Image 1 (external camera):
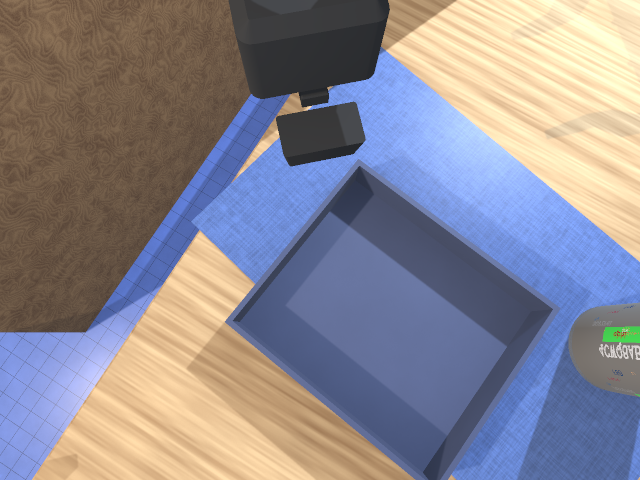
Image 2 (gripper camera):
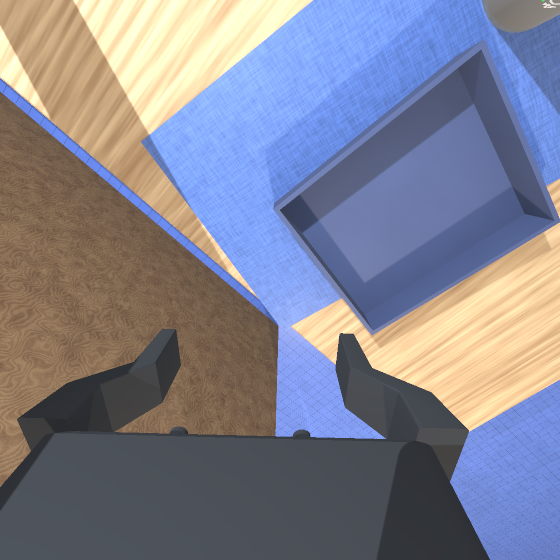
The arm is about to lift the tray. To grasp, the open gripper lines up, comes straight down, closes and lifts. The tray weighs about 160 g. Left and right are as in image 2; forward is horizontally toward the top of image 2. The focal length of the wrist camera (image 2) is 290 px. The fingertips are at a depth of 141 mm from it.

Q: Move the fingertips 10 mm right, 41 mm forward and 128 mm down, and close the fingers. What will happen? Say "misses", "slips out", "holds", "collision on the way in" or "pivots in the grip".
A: misses

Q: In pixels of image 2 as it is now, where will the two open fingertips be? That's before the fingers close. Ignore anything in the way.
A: [234, 215] and [326, 217]

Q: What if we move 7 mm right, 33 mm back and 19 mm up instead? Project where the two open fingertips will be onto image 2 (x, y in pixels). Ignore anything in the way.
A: [190, 430] and [353, 434]

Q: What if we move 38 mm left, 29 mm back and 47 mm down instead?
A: [152, 340] and [266, 343]

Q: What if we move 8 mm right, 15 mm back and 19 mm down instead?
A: [208, 350] and [344, 353]

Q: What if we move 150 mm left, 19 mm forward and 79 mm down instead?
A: [2, 258] and [110, 261]
